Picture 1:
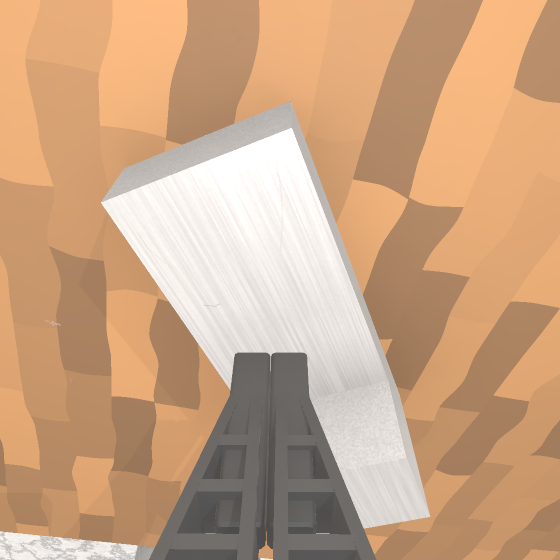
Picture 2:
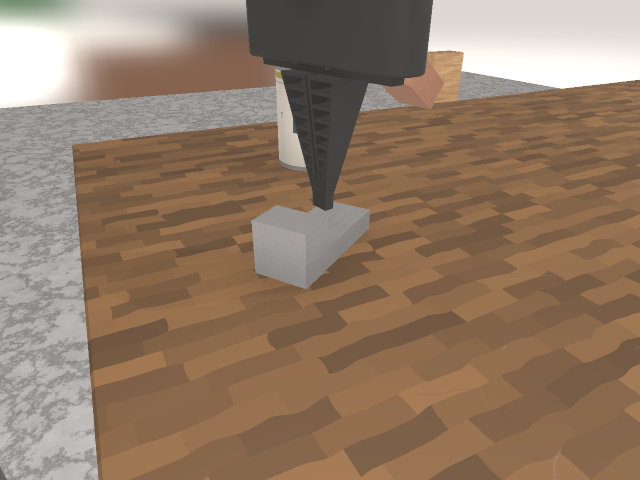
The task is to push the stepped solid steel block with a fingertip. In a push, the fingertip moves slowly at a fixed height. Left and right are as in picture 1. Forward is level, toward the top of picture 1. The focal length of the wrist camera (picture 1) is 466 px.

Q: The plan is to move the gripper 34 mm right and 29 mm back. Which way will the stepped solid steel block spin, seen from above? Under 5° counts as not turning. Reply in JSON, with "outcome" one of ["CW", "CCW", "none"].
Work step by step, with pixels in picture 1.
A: The push goes from (271, 364) to (406, 443).
In picture 1, it goes mostly right.
The center of mass is at (300, 361). Projected to the push's height, it's at (302, 415).
The push's line passes above the center of mass.
Pushing right, above the center of mass, turns it clockwise.
Answer: {"outcome": "CW"}
